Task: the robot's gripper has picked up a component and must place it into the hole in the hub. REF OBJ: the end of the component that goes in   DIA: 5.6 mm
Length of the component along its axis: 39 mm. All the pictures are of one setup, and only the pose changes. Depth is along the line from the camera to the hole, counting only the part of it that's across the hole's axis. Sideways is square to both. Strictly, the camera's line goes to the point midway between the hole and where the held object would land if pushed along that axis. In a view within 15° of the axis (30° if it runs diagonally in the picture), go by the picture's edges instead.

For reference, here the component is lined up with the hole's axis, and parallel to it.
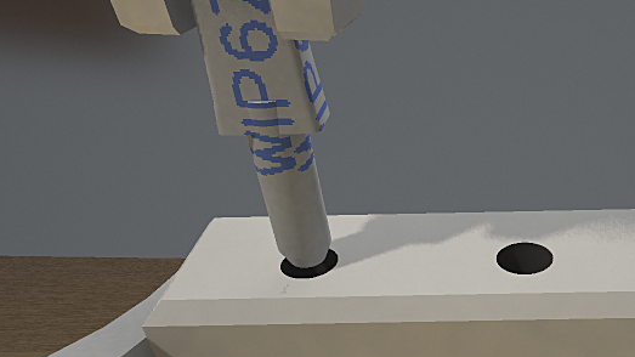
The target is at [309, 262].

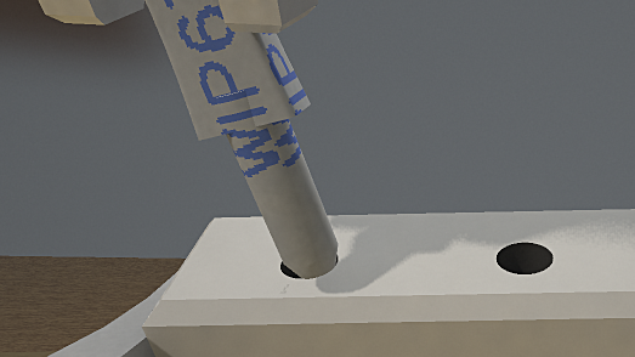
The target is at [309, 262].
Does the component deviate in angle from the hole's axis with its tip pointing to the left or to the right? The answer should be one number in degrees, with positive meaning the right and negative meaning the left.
9
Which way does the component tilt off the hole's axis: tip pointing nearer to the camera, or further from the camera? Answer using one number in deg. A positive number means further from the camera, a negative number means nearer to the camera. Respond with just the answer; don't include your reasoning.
-12
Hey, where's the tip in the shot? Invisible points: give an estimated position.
[318, 270]
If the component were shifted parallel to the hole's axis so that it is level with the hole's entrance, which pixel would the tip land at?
[322, 288]
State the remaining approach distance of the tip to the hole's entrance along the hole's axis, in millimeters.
2.3 mm

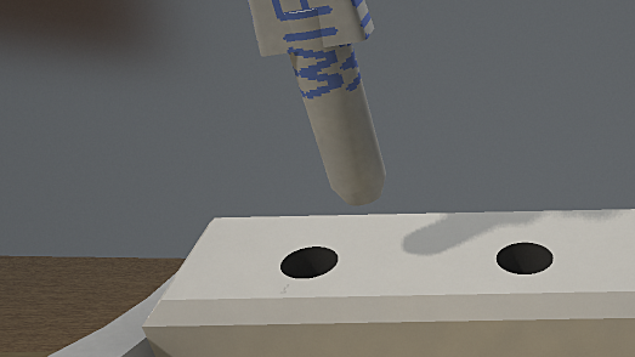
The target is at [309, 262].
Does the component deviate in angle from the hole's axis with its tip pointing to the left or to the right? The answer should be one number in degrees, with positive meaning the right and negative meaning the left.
6
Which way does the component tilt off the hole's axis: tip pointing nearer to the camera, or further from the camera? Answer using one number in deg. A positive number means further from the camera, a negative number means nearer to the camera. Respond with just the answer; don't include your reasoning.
-5
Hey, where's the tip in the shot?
[363, 197]
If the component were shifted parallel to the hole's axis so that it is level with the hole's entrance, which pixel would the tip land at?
[374, 260]
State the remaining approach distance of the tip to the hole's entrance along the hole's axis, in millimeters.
7.7 mm

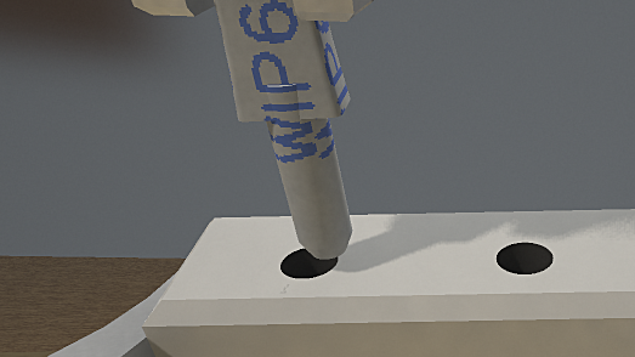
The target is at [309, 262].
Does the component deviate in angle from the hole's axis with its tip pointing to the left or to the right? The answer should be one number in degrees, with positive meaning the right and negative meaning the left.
1
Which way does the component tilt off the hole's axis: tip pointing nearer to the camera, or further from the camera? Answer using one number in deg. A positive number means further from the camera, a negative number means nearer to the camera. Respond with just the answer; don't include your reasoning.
-2
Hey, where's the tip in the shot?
[329, 249]
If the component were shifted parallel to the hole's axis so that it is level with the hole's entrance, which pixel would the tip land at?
[332, 265]
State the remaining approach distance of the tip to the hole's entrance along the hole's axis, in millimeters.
2.0 mm

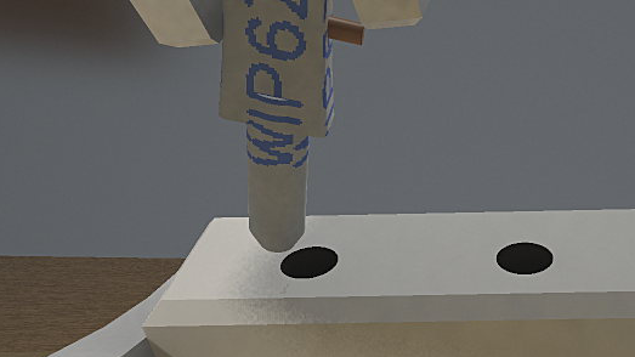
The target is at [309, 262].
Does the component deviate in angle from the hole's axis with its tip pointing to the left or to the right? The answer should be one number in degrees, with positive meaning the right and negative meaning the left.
-12
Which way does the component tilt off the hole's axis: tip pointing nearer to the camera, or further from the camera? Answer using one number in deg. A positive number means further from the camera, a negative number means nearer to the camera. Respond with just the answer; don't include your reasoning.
11
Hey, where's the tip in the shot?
[277, 241]
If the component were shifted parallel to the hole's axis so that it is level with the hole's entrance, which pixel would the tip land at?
[282, 259]
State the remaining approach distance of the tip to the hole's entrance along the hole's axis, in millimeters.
2.3 mm

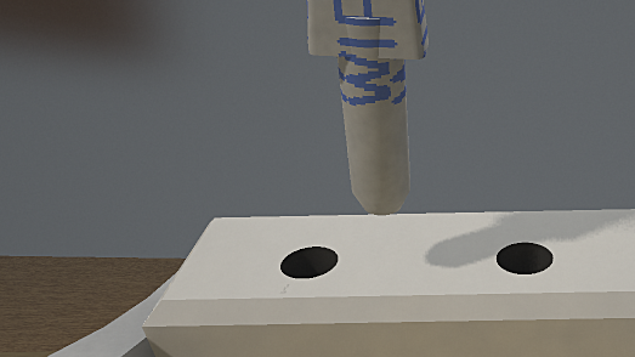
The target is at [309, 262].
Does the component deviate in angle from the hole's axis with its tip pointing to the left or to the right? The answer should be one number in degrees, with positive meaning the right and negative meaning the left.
-3
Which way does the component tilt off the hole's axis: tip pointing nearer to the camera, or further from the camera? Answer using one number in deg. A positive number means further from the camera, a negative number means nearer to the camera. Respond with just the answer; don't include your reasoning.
2
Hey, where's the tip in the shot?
[382, 205]
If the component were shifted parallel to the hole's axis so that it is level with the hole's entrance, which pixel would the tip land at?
[392, 272]
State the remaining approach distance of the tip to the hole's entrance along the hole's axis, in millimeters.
8.0 mm

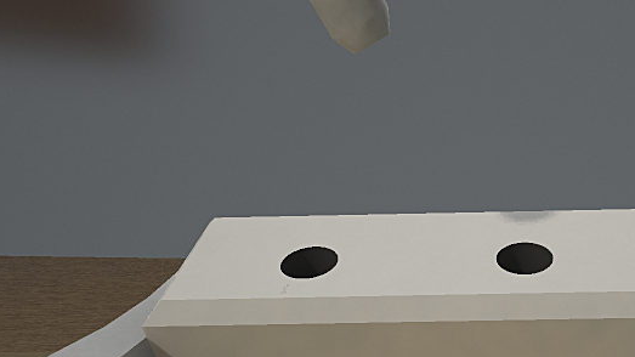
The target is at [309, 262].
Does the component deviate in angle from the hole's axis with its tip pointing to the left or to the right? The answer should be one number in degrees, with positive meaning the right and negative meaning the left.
22
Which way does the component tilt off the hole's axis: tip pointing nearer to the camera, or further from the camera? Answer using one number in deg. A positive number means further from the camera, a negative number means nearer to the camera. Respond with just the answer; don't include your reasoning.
-18
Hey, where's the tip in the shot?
[372, 43]
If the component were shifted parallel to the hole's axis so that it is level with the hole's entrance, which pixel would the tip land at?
[402, 256]
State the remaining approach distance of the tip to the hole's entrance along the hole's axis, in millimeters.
22.3 mm
